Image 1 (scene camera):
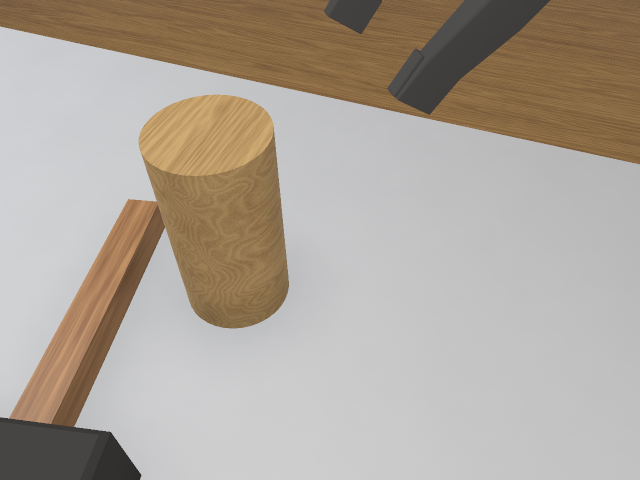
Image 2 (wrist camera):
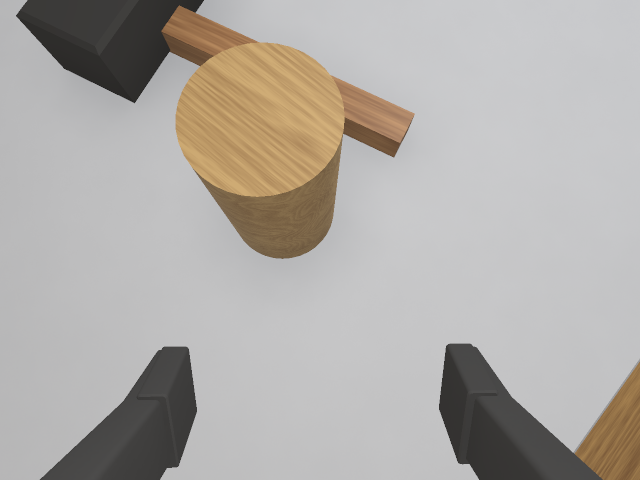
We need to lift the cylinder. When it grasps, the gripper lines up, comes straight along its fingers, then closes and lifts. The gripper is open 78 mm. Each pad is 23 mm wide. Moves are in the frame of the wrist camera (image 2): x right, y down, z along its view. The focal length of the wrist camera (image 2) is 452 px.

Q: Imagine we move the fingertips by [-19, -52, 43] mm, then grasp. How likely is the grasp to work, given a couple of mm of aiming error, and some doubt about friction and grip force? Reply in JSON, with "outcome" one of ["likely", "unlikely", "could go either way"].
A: {"outcome": "unlikely"}
